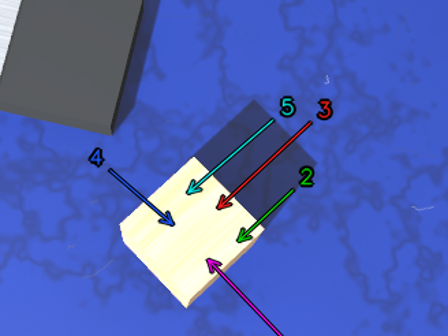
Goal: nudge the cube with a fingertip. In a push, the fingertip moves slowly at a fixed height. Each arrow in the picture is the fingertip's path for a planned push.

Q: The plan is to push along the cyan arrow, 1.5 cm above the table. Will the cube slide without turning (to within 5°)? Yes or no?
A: No
